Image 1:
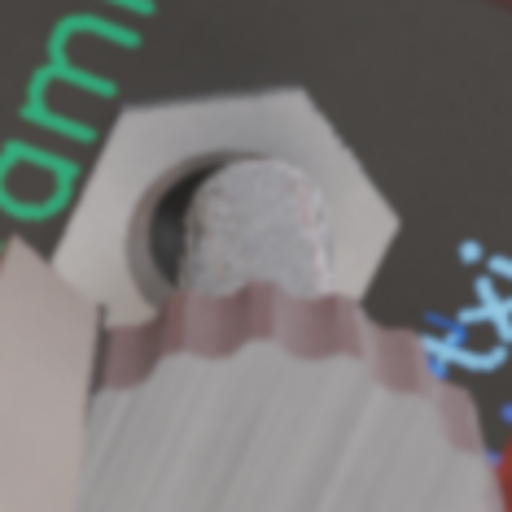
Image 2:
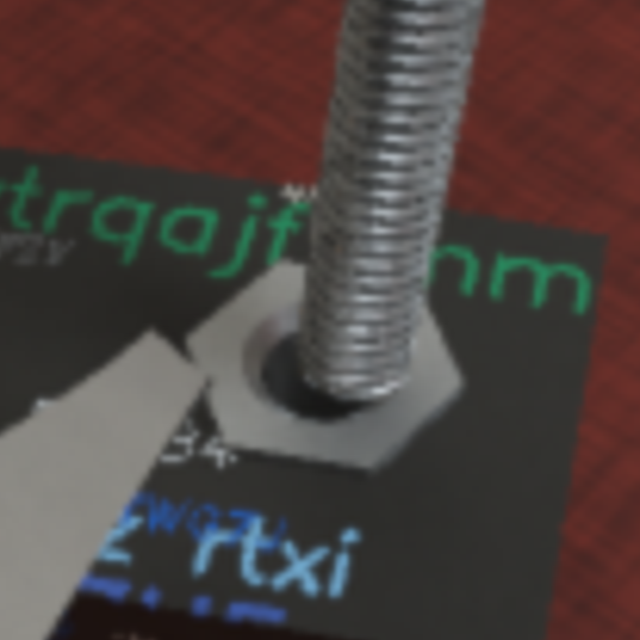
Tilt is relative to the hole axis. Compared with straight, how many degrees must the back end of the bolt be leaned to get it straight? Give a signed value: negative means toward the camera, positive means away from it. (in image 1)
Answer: +8°
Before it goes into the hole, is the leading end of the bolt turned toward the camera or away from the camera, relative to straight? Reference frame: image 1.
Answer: away
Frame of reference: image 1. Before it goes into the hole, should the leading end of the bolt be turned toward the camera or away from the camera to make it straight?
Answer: toward
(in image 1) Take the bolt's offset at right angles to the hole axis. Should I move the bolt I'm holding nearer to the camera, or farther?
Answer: I should move it farther.
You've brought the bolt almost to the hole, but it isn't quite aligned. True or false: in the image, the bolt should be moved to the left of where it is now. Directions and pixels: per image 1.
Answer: True
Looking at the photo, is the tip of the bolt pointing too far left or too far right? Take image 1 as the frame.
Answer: It's pointing too far right.
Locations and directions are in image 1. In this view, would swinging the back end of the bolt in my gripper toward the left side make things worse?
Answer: Yes
